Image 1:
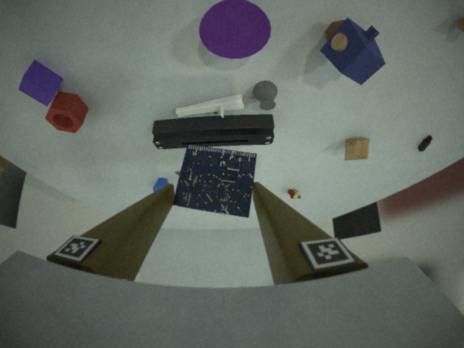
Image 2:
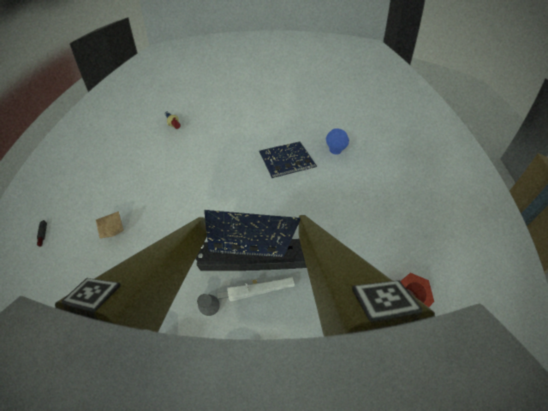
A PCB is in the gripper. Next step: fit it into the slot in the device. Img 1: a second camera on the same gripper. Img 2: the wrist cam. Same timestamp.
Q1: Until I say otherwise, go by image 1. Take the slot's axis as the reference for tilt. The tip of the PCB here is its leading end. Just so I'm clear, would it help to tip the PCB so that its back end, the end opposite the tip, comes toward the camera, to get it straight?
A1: Yes

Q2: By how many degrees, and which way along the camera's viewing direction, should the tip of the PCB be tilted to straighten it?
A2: 2° away from the camera

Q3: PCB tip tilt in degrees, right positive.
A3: 10

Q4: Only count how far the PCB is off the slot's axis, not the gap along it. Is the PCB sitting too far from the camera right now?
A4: No

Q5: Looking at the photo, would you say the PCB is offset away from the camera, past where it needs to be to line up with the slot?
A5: No

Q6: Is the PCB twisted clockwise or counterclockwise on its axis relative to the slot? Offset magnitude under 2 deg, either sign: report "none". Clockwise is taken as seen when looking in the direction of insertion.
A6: none
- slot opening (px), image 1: x=214, y=142
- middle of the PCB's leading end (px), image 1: x=221, y=149
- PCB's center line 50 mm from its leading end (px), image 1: x=211, y=204
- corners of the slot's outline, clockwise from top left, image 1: x=181, y=142, x=247, y=139, x=247, y=141, x=182, y=144
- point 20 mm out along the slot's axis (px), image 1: x=214, y=160
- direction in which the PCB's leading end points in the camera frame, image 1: [0.15, -0.93, 0.35]
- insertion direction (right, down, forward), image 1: [-0.03, -0.93, 0.37]
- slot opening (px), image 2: x=256, y=248
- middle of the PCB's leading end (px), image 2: x=246, y=253
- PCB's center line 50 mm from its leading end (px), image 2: x=252, y=219
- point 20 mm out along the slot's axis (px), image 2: x=255, y=238
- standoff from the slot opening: 14.3 mm
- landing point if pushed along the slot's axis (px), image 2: x=248, y=261
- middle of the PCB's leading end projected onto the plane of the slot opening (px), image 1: x=221, y=135

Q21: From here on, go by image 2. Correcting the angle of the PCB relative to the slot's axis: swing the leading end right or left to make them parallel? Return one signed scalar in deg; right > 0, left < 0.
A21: 10

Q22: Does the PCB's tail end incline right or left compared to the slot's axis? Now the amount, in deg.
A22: right, 10 deg
